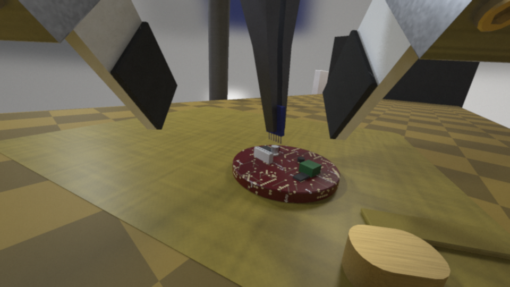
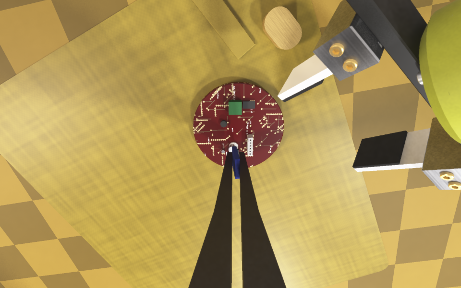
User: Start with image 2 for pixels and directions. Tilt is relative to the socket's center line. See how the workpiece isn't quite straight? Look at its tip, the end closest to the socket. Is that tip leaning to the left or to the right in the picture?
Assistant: Left
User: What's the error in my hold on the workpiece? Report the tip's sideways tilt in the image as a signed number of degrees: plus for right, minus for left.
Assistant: -5.9°
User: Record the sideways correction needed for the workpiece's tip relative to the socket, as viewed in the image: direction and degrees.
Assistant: Right, 5.9°
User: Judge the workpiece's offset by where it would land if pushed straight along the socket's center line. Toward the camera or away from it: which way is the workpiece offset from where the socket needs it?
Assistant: Away
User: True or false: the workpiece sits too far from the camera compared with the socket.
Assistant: True
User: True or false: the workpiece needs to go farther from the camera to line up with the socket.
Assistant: False
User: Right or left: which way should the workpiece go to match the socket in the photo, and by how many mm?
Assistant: Right, 14 mm
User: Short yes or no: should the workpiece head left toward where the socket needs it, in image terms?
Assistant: No
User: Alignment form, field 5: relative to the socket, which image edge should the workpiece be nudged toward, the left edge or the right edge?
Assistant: Right edge
